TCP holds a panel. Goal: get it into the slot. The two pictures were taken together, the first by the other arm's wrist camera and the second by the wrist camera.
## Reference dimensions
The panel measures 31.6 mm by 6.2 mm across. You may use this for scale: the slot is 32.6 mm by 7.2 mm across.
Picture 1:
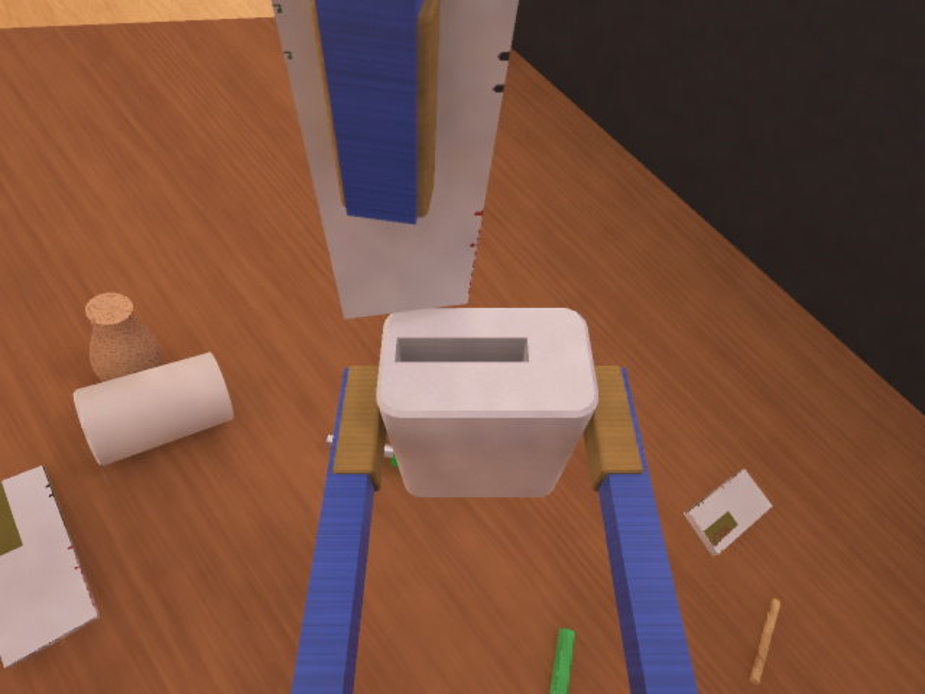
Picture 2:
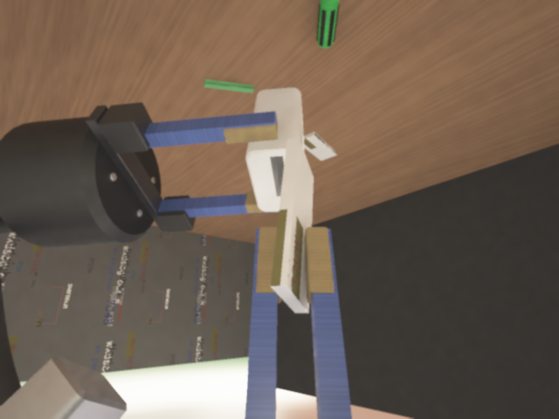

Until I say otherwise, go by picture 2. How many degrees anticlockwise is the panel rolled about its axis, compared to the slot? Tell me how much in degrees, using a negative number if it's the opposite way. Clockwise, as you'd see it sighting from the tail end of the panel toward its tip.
12
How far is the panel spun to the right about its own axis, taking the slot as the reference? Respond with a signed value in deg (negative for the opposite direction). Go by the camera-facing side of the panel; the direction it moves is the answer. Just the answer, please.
-12
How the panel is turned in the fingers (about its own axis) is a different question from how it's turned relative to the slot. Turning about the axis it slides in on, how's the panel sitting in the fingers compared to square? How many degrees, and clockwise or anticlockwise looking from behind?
19 degrees anticlockwise
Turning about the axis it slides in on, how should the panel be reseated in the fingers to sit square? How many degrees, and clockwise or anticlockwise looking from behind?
19 degrees clockwise
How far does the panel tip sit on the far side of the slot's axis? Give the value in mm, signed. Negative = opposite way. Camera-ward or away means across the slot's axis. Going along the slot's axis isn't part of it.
-16.0
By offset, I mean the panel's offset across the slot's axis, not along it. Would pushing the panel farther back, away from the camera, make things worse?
No
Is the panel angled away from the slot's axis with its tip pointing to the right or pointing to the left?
right
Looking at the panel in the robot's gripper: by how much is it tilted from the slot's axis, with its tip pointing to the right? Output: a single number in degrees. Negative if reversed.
3
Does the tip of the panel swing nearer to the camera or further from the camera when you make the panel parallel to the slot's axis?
further
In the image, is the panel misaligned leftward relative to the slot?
No
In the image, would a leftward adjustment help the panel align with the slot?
Yes
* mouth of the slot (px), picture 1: [462, 349]
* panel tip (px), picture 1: [405, 301]
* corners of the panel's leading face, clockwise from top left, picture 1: [342, 299], [462, 284], [467, 304], [344, 319]
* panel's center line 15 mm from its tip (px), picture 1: [404, 265]
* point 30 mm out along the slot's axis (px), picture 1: [461, 268]
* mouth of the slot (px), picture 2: [279, 177]
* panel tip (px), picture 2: [301, 159]
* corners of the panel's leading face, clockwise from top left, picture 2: [287, 138], [298, 136], [313, 177], [303, 178]
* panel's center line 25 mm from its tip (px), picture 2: [298, 196]
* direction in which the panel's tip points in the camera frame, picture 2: [0.09, -0.81, 0.58]
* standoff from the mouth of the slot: 1.7 mm
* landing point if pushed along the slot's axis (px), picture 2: [301, 157]
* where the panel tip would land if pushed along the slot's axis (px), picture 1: [406, 305]
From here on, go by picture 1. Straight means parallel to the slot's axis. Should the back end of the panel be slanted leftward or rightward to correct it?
It should be slanted leftward.
